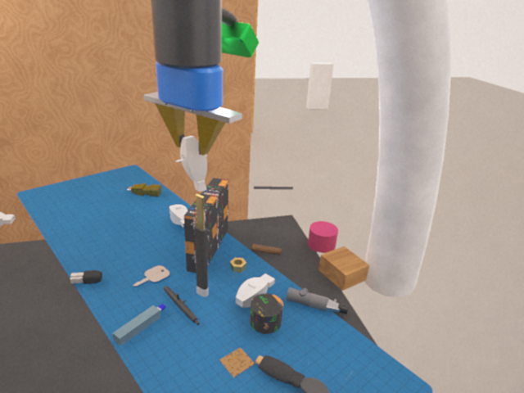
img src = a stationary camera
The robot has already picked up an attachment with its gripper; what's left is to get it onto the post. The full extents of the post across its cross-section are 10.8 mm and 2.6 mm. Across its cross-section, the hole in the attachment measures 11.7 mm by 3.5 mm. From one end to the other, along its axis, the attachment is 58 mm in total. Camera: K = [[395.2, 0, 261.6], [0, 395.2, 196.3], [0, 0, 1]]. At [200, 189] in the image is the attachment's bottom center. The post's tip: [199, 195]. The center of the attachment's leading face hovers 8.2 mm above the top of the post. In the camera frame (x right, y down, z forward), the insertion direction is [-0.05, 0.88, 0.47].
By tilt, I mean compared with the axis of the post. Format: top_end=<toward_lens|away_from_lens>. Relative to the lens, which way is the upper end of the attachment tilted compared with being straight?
top_end=away_from_lens
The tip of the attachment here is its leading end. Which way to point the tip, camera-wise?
Away from the camera.
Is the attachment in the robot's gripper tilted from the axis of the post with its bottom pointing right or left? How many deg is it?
right, 11.5 deg
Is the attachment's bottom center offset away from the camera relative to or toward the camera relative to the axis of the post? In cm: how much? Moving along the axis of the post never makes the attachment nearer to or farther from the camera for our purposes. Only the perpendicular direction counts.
Unclear from this view: probably between 1.00 cm toward and 0.00 cm. I'd look again from closer, or from another side.
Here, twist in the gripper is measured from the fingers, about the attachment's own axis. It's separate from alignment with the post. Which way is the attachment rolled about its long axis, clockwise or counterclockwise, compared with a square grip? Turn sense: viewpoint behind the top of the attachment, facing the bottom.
clockwise
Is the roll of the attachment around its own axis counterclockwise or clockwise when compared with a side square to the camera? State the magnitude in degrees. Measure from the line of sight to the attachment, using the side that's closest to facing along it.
Hard to tell from this view: probably between 3.0 deg counterclockwise and 35.0 deg counterclockwise. A closer look or another angle would help.
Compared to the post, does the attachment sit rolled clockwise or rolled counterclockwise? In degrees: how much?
Hard to tell from this view: somewhere between 53.0 deg clockwise and 21.0 deg clockwise. A closer look or another angle would help.
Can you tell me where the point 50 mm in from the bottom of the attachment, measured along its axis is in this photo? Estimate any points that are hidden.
[190, 144]
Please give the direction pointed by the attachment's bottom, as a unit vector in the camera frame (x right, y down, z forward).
[0.18, 0.94, 0.29]
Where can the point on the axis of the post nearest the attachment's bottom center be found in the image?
[199, 189]
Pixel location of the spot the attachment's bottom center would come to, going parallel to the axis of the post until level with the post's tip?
[201, 196]
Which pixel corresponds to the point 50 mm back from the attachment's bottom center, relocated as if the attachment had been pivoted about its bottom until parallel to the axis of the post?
[199, 146]
